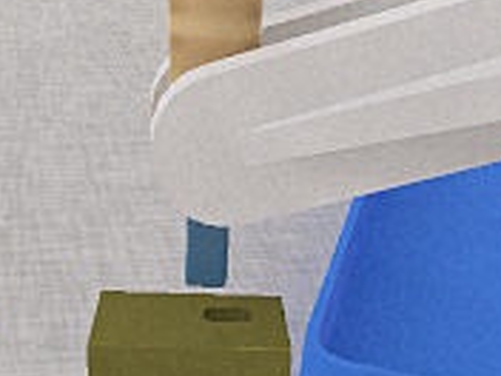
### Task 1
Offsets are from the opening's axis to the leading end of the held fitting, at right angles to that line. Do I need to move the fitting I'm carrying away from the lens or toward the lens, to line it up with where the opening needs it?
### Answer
I need to move it toward the lens.
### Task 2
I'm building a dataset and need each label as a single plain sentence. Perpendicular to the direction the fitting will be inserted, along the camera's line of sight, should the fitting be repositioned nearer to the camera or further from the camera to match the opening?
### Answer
It should be repositioned nearer to the camera.
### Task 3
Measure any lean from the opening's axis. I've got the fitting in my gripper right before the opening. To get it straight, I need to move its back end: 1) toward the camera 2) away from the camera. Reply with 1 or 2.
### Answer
1
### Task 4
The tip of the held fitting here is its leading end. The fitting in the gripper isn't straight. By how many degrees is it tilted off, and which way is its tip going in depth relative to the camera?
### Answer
3°, tip toward the camera
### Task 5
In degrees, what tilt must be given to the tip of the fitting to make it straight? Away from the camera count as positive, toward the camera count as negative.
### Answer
+3°
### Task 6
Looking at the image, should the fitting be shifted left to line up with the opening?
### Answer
No
